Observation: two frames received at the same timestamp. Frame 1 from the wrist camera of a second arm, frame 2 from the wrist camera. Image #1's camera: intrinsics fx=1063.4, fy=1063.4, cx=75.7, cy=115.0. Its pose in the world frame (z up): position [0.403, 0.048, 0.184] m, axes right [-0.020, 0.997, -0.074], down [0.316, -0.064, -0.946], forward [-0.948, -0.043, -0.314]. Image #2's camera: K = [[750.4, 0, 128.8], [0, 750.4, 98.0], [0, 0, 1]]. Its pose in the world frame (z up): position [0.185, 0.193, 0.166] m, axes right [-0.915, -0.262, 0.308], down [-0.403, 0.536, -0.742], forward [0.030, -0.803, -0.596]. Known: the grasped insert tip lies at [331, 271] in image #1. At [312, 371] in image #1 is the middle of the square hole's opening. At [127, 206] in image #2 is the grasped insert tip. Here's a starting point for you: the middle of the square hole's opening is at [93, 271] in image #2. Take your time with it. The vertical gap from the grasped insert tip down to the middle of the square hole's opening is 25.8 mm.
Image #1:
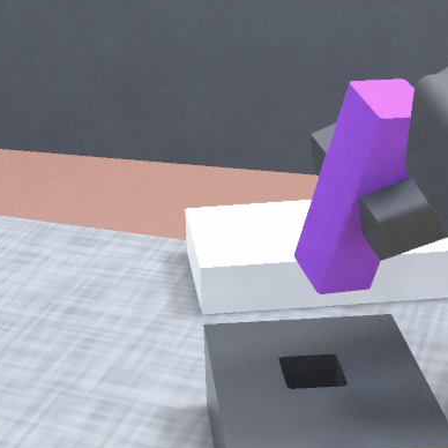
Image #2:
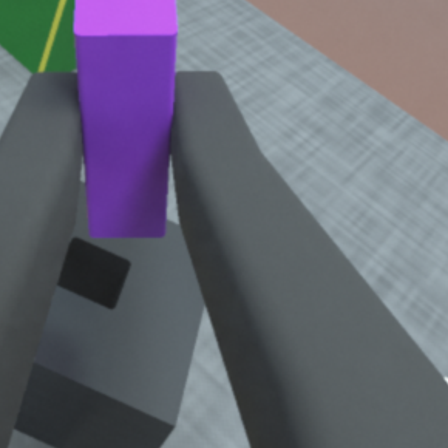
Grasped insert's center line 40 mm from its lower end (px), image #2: [125, 43]
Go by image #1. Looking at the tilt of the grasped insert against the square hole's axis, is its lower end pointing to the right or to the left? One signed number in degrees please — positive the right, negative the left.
-15
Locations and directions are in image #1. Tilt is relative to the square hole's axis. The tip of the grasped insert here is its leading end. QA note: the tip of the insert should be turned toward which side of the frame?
Right
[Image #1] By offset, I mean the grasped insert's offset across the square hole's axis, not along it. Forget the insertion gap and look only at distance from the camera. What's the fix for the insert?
Move it toward the camera.
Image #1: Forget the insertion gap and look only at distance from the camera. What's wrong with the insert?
Too far from the camera.
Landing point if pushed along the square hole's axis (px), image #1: [331, 368]
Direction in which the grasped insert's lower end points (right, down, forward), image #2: [0.00, 0.69, 0.72]
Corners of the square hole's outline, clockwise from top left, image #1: [277, 356], [335, 353], [348, 386], [287, 389]
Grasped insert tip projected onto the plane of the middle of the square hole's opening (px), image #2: [88, 289]
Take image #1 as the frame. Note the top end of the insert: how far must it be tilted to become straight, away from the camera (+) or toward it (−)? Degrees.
13°
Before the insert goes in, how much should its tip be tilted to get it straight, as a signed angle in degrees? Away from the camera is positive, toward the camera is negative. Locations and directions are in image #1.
-13°
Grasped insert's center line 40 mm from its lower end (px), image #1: [382, 129]
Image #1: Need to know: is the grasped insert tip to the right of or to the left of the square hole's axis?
Right
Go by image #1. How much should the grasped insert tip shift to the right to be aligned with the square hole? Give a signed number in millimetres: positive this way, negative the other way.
-4.4
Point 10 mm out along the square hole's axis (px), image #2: [106, 241]
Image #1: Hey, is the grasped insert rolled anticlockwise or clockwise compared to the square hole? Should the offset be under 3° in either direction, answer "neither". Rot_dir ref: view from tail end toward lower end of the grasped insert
Anticlockwise
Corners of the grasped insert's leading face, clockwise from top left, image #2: [90, 176], [163, 176], [166, 237], [88, 238]
